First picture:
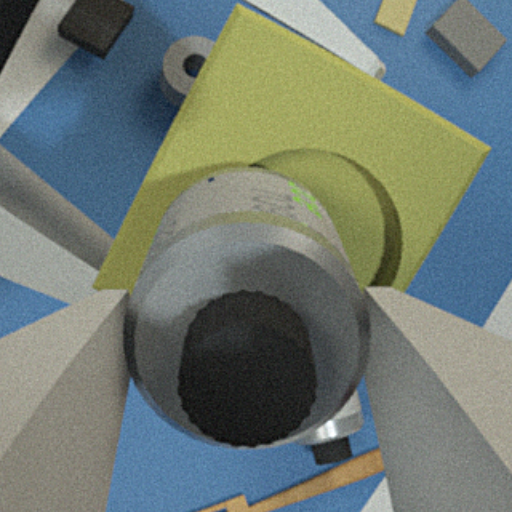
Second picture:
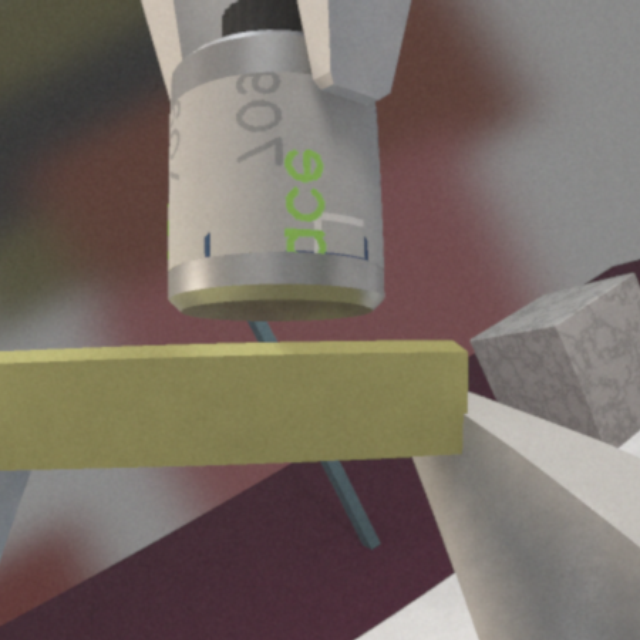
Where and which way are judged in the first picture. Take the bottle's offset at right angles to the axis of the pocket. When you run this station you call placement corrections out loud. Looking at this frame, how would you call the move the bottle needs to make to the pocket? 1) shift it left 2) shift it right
2

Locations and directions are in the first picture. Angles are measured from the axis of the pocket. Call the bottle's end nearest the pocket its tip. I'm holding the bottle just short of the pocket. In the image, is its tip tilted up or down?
Up

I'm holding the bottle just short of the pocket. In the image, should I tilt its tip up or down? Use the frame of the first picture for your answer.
Down

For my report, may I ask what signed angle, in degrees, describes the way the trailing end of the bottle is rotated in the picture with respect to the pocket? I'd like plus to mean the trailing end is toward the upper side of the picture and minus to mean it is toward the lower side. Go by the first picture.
-2°

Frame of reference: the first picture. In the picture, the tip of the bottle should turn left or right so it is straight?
right
